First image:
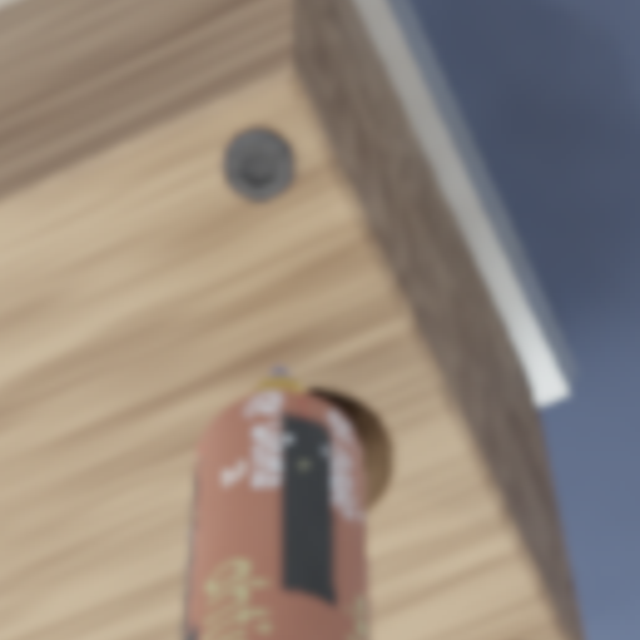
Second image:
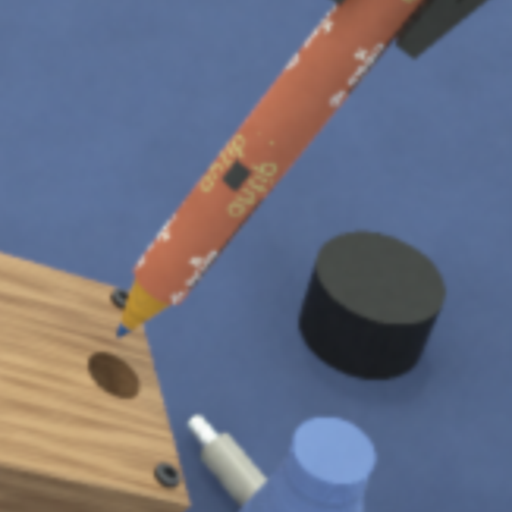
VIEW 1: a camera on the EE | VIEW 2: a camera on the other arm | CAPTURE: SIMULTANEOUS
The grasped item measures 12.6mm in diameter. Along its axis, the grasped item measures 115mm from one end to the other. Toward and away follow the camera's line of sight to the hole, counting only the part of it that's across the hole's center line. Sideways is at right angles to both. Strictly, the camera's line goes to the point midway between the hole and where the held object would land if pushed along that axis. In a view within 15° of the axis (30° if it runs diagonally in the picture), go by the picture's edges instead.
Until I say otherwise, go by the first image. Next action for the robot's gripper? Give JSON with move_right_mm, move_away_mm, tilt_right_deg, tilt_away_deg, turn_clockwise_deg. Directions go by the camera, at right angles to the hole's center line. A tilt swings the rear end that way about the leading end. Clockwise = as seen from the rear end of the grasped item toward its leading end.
{"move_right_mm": 2.9, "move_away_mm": 9.2, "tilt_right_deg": 0, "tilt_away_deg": 1, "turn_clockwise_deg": 0}
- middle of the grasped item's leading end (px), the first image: (280, 374)
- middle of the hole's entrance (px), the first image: (315, 460)
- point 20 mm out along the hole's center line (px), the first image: (317, 574)
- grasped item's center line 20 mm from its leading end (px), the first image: (278, 481)
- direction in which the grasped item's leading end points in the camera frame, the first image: [-0.02, -0.49, 0.87]
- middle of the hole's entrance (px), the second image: (114, 375)
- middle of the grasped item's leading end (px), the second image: (118, 336)
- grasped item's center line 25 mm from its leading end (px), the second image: (178, 258)
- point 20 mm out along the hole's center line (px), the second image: (162, 314)
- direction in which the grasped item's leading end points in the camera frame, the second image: [-0.50, 0.57, 0.65]
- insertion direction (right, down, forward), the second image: [-0.50, 0.57, 0.66]
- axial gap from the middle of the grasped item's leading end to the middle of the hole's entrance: 2.9 mm
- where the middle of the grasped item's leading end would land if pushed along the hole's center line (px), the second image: (111, 344)
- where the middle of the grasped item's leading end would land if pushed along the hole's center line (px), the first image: (280, 359)

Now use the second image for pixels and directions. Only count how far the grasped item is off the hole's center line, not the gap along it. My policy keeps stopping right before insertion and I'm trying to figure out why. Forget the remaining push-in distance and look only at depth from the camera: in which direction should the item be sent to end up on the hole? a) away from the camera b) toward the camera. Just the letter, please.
b

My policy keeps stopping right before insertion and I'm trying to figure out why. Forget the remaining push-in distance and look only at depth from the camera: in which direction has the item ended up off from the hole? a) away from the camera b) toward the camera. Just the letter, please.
a
